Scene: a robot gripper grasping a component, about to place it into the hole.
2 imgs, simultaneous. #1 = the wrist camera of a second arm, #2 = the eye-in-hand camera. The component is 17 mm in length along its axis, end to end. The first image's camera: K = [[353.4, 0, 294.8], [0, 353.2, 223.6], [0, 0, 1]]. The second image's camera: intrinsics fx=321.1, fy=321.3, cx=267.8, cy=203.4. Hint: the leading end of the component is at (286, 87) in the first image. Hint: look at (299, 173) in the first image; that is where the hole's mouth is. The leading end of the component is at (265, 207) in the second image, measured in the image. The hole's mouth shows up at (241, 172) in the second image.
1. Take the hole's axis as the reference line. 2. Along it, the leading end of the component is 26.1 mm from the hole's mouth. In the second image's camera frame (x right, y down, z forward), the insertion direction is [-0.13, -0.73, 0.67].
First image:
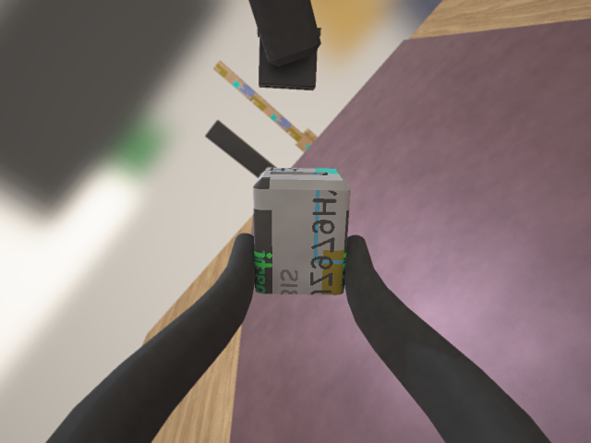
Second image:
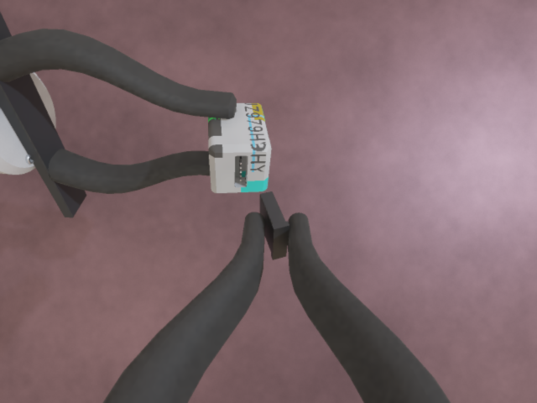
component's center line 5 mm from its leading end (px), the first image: (287, 71)
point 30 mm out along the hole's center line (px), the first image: (301, 71)
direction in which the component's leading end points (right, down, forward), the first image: [-0.04, 0.99, 0.13]
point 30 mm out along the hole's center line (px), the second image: (247, 223)
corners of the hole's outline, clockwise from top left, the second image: (234, 155), (248, 155), (246, 187), (234, 187)
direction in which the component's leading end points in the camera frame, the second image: [-0.31, -0.72, 0.62]
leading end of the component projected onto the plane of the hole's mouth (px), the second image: (258, 164)
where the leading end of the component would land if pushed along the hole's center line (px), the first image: (286, 169)
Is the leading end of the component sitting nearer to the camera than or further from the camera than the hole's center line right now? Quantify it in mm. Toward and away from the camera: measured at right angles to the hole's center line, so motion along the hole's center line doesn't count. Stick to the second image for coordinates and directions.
3 mm nearer
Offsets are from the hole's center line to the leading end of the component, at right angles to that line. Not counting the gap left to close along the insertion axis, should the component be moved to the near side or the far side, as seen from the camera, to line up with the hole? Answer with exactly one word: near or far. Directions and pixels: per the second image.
far
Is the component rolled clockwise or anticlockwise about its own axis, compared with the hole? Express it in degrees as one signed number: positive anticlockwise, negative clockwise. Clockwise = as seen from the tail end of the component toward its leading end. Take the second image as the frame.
+4
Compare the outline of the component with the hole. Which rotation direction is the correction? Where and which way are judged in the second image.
Clockwise
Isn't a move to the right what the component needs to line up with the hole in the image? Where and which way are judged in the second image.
No
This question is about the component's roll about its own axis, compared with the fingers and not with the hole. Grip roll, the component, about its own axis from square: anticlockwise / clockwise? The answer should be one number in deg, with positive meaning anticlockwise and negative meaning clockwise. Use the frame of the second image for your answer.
-1
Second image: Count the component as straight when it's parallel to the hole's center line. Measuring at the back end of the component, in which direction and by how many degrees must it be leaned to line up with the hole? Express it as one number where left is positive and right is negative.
+10°
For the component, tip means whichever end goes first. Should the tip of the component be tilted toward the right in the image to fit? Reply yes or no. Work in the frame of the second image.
yes
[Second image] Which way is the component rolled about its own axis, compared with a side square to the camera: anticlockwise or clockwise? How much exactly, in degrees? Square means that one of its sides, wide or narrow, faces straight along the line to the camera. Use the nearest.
14° clockwise
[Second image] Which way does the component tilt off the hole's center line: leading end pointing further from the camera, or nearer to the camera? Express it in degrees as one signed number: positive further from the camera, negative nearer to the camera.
-3
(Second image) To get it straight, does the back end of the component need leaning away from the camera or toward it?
Toward the camera
